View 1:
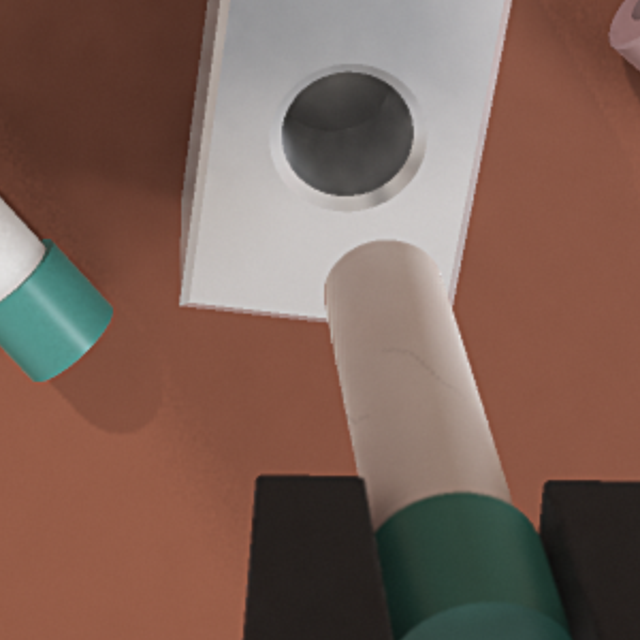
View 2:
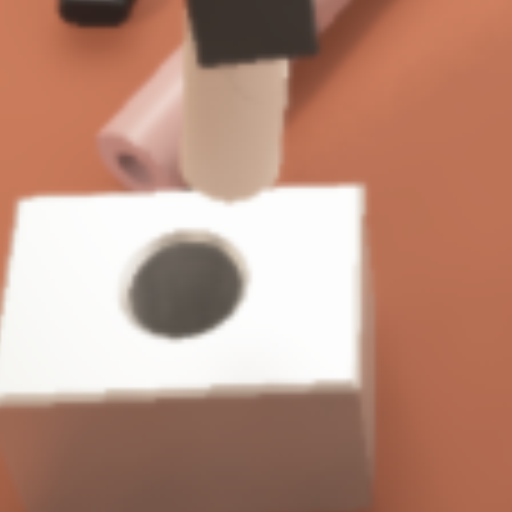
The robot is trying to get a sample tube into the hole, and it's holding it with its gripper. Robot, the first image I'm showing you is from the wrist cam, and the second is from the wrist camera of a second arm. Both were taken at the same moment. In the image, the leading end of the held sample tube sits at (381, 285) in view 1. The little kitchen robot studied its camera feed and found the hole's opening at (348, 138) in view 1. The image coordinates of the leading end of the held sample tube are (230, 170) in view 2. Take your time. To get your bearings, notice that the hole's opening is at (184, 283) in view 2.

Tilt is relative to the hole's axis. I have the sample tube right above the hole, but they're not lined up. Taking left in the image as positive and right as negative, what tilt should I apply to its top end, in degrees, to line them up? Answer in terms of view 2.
8.4°

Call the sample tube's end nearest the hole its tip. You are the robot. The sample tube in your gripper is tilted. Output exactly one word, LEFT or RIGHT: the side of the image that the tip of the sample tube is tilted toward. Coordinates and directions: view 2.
LEFT

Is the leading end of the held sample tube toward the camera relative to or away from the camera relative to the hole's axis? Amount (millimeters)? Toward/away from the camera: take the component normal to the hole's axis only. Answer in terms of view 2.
0.9 mm away

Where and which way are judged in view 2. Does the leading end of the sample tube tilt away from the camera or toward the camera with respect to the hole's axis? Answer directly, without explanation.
Toward

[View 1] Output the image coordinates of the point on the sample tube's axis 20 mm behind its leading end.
(414, 413)

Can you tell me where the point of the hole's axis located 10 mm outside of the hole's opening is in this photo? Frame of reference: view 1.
(356, 173)

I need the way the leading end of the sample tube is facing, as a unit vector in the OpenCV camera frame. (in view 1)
[-0.02, -0.47, 0.88]

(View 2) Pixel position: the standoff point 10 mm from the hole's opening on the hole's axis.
(173, 237)

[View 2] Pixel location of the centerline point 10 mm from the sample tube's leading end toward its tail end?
(233, 113)

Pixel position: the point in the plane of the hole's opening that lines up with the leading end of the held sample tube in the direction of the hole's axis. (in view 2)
(247, 261)

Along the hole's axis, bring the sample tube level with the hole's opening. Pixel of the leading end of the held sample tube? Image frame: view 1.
(363, 209)

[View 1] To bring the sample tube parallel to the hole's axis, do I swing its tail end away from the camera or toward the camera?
Toward

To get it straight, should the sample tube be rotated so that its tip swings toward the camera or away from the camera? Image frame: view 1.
Away from the camera
